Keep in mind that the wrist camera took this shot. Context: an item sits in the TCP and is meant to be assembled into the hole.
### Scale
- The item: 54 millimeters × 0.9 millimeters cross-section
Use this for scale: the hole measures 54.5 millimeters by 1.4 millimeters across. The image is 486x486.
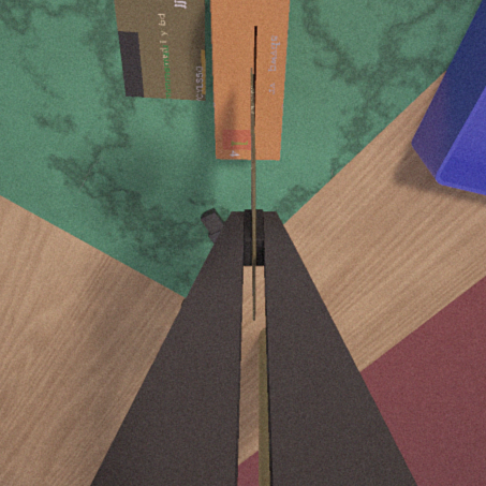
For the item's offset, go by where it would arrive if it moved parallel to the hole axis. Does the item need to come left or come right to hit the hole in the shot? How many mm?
Right, 1.2 mm

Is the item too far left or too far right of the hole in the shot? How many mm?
Left, 1.2 mm

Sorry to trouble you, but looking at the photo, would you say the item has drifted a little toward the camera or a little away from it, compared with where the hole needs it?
away

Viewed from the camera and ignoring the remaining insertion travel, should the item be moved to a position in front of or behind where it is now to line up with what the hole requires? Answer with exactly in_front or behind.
in_front
